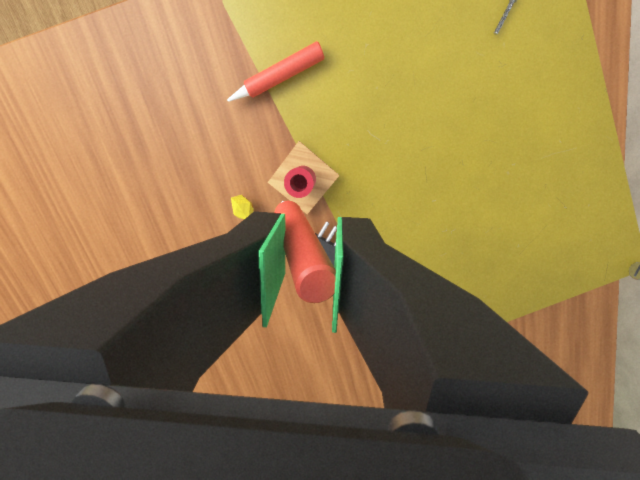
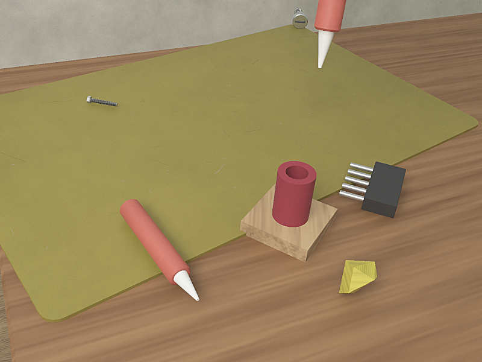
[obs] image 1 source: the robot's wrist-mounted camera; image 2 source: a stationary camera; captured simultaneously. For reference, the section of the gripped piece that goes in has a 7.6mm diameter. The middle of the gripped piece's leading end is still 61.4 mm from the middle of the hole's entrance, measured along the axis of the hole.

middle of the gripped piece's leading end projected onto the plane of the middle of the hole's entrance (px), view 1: (298, 187)
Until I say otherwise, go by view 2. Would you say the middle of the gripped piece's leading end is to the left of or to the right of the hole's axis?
right
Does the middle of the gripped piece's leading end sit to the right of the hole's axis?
yes
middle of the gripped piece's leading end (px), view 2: (319, 67)
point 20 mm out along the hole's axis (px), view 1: (294, 186)
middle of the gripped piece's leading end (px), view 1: (283, 202)
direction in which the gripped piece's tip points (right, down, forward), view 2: [-0.14, 0.93, 0.34]
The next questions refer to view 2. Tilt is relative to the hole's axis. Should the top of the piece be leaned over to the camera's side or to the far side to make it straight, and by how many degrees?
To the camera's side, 18 degrees.
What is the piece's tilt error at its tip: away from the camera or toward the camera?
The tip is off by 18° toward the camera.
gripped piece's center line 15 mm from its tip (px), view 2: (325, 35)
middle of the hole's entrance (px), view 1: (298, 183)
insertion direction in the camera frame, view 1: [0.05, -0.30, 0.95]
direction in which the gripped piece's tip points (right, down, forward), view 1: [-0.23, -0.40, 0.88]
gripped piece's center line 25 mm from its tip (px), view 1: (290, 219)
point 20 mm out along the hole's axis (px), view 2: (302, 141)
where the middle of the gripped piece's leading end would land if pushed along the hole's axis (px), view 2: (302, 172)
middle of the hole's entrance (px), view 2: (297, 172)
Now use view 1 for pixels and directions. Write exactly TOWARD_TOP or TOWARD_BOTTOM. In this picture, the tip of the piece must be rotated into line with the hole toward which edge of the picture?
TOWARD_BOTTOM
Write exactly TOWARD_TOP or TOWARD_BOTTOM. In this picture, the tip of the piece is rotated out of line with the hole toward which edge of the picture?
TOWARD_TOP
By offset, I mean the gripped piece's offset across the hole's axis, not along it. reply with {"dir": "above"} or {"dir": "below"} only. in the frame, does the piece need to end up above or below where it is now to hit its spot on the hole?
{"dir": "above"}
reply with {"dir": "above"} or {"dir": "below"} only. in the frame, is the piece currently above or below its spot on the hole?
{"dir": "below"}
